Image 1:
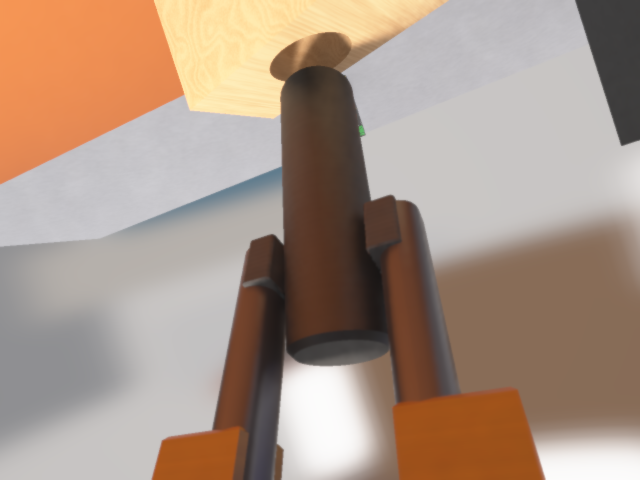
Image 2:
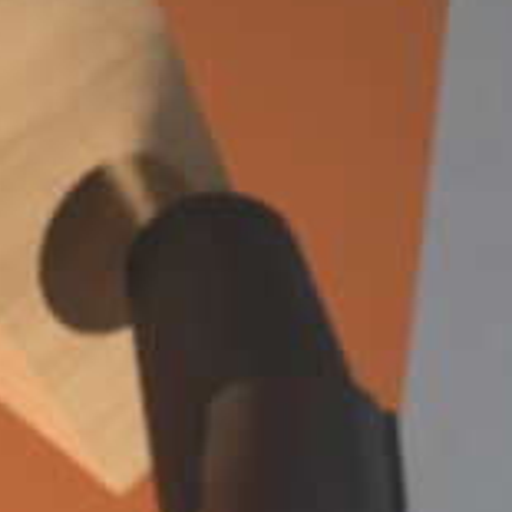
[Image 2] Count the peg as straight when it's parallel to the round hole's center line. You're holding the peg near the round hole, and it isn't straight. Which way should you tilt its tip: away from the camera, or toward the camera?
toward

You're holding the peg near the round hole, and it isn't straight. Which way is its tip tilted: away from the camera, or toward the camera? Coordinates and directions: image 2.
away

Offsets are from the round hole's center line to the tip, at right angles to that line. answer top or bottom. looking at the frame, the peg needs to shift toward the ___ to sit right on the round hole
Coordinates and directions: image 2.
bottom

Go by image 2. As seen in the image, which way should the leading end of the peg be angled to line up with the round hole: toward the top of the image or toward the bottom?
bottom

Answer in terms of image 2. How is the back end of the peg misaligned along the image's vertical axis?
Tilted down

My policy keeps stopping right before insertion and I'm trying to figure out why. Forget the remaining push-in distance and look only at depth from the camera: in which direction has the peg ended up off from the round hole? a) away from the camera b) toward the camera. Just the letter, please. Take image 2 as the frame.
a

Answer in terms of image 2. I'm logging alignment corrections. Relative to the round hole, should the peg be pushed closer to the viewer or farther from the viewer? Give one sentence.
It should be pushed closer to the viewer.
